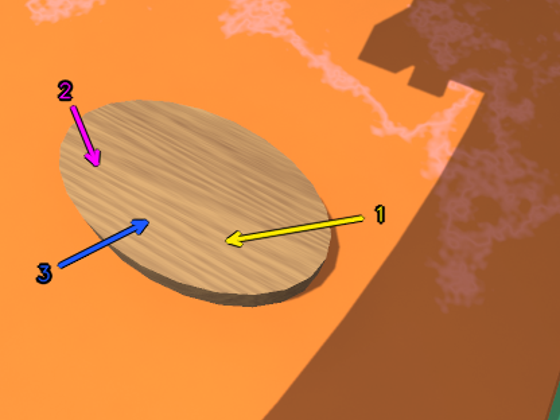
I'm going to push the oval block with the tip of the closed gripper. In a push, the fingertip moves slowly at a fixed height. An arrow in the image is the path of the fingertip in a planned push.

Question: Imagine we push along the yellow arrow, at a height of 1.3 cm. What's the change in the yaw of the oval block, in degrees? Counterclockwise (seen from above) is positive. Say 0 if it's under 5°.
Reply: -24
